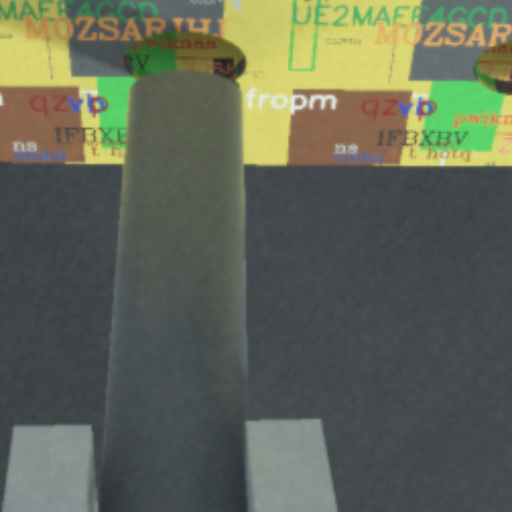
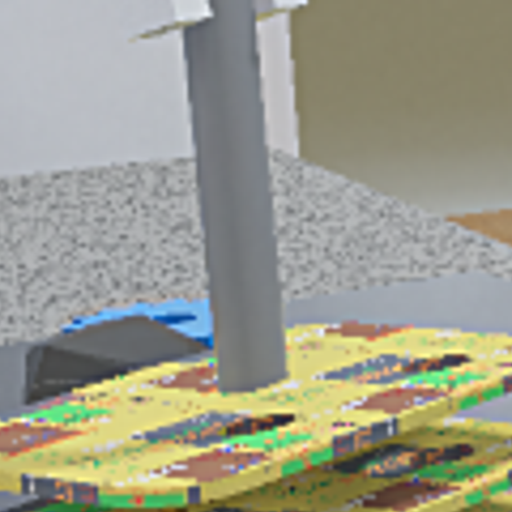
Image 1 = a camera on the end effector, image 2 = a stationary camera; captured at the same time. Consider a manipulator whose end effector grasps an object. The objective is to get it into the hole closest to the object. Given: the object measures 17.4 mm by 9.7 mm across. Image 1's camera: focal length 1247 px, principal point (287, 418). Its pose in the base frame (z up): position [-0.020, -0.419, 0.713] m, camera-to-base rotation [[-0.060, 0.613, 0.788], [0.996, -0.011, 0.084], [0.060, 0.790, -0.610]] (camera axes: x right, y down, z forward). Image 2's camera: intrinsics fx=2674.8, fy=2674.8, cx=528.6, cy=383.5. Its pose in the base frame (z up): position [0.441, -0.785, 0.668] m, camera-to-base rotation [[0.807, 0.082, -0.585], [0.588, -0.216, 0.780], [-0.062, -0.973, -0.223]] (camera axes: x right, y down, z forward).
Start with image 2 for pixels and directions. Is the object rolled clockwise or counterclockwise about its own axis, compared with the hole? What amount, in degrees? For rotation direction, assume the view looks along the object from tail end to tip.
0°
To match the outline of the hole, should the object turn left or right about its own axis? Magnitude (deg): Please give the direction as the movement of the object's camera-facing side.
0°
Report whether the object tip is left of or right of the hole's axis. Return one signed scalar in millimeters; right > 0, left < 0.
0.1
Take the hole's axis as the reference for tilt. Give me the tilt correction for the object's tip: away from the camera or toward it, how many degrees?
Toward the camera, 2°
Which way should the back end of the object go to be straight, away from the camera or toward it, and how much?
Away from the camera, 2 degrees.
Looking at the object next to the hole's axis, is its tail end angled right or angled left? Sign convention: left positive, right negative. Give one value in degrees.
1
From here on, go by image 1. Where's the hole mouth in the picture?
(185, 62)
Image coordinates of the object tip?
(186, 95)
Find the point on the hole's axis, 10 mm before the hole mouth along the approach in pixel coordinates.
(186, 103)
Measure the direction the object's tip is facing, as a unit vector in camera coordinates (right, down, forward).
[-0.03, -0.80, 0.60]
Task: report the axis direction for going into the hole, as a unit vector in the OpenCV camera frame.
[-0.06, -0.79, 0.61]
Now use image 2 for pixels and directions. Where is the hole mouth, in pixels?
(257, 424)
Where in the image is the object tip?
(254, 383)
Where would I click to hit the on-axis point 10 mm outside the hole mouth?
(252, 374)
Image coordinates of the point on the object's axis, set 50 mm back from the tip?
(228, 124)
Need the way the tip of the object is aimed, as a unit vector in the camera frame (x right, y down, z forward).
[0.07, 0.96, 0.25]
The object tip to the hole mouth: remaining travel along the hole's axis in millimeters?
8.1 mm
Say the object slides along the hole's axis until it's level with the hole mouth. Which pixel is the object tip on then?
(257, 424)
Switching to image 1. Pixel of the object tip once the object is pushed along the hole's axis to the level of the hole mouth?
(185, 63)
